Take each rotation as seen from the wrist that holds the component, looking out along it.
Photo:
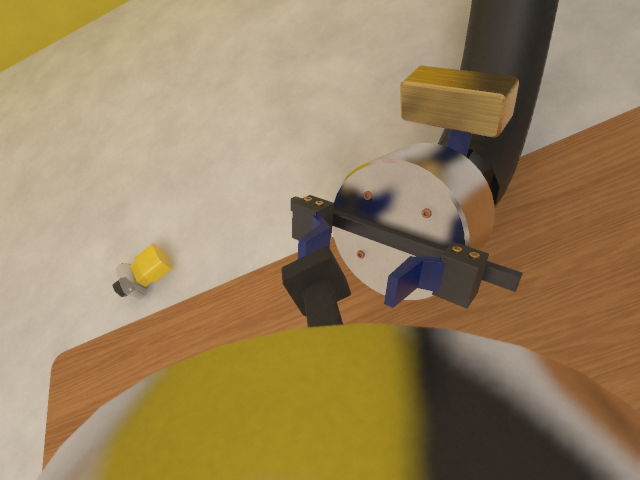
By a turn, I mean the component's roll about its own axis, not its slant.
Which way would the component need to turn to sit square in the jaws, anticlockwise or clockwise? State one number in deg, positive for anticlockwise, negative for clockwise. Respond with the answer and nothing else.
-26

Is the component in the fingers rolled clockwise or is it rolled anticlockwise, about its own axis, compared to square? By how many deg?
26° anticlockwise
